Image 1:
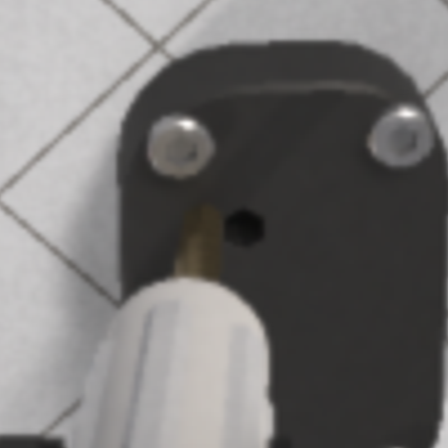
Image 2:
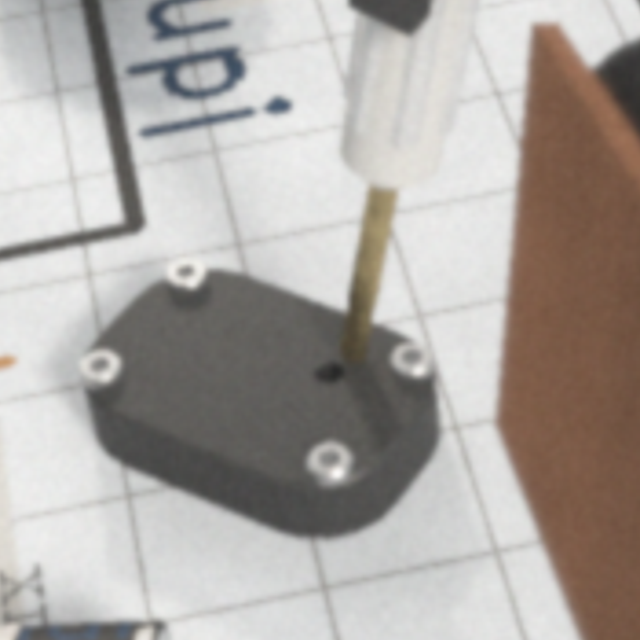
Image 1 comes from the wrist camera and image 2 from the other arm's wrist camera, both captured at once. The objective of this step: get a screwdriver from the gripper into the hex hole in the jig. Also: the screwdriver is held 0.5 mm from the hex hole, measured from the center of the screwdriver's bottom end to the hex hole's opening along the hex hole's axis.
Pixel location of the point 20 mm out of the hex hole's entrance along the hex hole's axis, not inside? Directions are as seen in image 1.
(267, 337)
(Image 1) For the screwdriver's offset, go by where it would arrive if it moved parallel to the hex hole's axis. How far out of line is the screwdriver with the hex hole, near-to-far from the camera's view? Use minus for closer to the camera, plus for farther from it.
-2 mm
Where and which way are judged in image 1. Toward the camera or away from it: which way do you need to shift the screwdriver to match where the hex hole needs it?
Away
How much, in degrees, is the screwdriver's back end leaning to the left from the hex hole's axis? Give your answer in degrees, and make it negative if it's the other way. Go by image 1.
5.3
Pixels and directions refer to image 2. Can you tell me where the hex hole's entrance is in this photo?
(329, 372)
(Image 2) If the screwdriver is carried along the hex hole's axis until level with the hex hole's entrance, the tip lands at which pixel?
(352, 356)
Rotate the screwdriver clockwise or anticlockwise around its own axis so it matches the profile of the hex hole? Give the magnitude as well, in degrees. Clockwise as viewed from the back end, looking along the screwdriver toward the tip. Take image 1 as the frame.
Unclear from this view: probably between 15.0 degrees clockwise and 13.0 degrees anticlockwise. I'd look again from closer, or from another side.
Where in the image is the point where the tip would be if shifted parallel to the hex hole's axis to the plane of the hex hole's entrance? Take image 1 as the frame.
(203, 220)
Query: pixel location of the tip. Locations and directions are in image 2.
(352, 354)
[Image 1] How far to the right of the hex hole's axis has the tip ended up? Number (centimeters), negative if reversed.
-0.4
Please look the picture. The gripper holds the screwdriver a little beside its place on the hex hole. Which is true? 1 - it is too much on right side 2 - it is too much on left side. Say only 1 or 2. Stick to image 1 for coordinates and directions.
2
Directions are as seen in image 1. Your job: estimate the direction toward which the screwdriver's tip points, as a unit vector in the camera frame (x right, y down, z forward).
[0.07, -0.19, 0.98]
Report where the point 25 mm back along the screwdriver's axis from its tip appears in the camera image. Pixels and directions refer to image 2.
(377, 218)
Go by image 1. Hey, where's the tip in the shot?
(203, 222)
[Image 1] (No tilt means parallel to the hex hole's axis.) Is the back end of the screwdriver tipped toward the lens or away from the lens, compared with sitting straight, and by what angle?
Toward the lens, 11.9°
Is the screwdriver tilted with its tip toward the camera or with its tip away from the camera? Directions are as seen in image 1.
It's tilted 11.9° with its tip away from the camera.
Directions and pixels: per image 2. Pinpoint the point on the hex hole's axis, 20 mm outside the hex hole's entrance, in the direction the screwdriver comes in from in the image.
(314, 264)
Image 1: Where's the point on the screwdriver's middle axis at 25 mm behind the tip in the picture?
(192, 310)
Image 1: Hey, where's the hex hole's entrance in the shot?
(243, 229)
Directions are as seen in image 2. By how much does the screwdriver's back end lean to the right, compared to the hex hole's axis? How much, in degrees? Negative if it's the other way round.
13.0
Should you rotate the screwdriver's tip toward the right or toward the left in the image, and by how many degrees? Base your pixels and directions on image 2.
Toward the right, 13.0°
